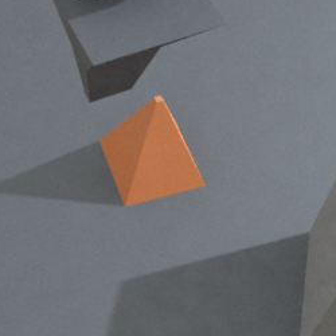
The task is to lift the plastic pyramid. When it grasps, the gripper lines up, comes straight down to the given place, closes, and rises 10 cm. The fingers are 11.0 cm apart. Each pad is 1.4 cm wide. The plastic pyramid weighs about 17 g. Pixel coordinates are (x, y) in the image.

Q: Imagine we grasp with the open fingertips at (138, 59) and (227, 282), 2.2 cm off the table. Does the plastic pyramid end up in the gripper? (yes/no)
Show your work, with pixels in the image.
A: Way in: clear.
The fingers overlap it by 2.0 cm from their tips.
Width at the pads: 1.7 cm
Once gripped, the pads press on it about 20° from head-on.
Weight: about 17 g
Center of mass: (153, 146), 0.4 cm horizontally from the middle of where it's gripped
The pads can hold that.
Answer: yes
